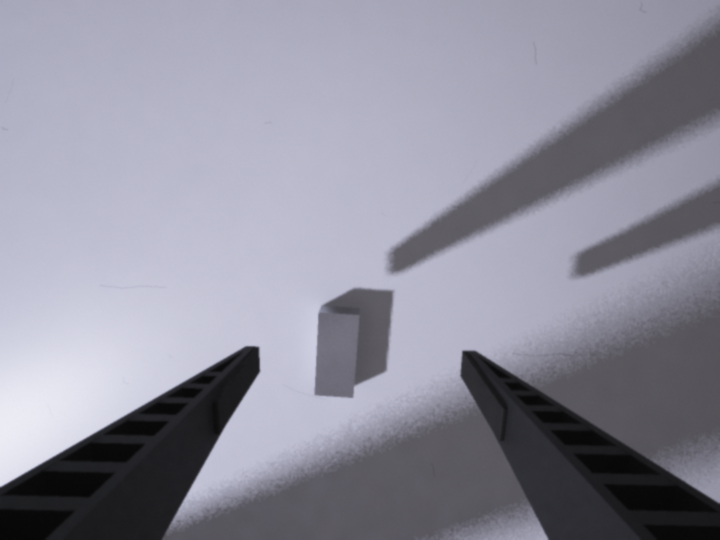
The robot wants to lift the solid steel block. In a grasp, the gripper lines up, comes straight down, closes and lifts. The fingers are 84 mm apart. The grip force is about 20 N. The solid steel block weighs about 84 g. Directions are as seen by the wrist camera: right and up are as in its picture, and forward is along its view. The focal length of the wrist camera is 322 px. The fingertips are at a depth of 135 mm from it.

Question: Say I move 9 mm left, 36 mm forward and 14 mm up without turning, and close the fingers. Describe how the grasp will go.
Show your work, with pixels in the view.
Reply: Open fingertips: (263, 314) and (422, 317)
Their height above the table: 2 mm
Way in: clear.
The fingers overlap it by 9 mm from their tips.
Width at the pads: 20 mm
Once gripped, the pads press on it head-on.
Weight: about 84 g
Center of mass: (337, 351), 19 mm horizontally from the middle of where it's gripped
The pads can hold that.
Answer: It's held firmly, and lifts cleanly.
